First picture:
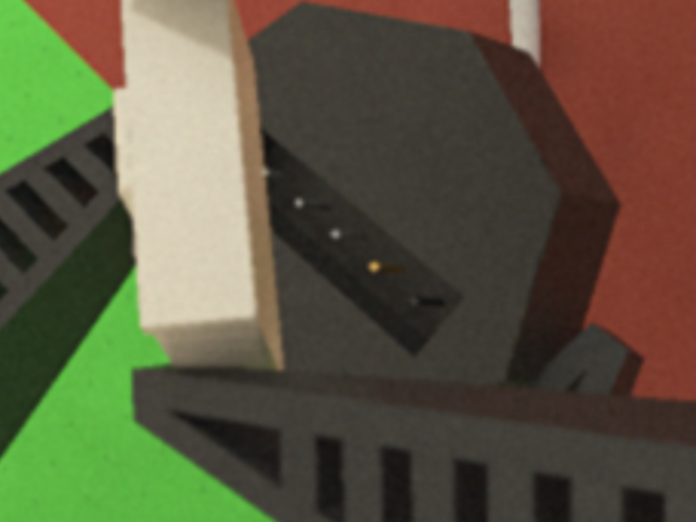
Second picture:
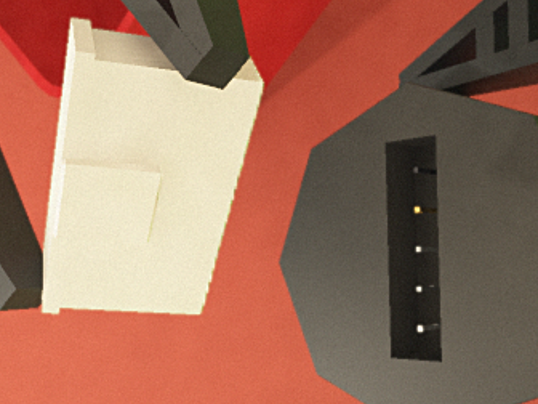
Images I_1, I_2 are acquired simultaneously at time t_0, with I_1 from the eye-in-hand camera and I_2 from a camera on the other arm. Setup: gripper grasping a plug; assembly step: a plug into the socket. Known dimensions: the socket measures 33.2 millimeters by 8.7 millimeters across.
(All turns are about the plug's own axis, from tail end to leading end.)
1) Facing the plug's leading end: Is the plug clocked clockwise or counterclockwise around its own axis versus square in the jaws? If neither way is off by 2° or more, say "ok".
Clockwise

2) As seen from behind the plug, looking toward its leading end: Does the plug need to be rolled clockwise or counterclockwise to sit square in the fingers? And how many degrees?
Clockwise, 7°

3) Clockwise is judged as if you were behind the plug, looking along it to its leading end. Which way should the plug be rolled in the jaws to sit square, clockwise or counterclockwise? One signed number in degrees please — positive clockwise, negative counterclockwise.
7

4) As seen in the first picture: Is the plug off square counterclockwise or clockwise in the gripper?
Counterclockwise
